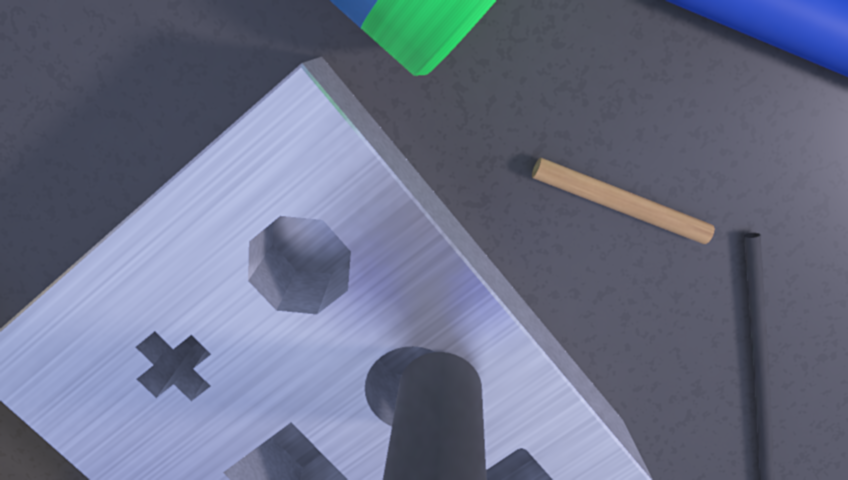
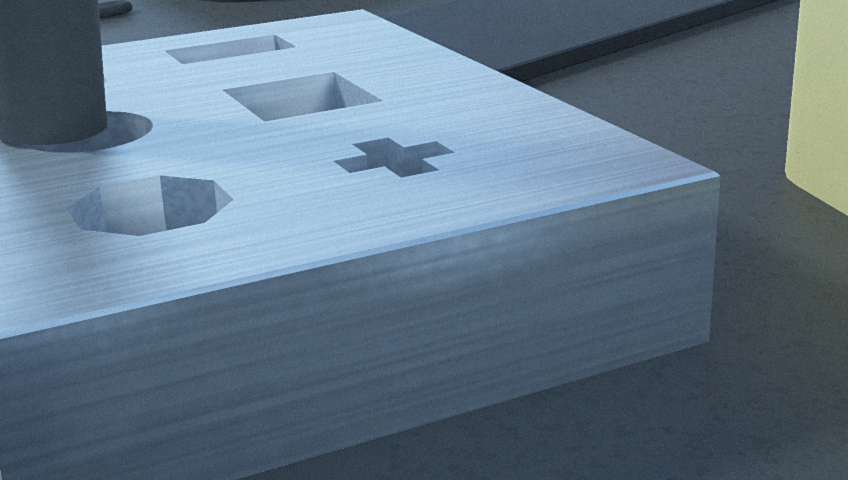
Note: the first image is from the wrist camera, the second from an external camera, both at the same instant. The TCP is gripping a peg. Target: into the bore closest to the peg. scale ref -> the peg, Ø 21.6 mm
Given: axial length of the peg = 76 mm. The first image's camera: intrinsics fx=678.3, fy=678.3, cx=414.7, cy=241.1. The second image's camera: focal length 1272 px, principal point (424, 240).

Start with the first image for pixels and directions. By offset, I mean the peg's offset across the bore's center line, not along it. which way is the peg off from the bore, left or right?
right

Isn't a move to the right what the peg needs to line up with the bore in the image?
No

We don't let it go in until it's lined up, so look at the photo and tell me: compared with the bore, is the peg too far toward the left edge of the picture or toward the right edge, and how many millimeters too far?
Toward the right edge, 7.3 mm

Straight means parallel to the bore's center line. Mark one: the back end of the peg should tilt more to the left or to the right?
right
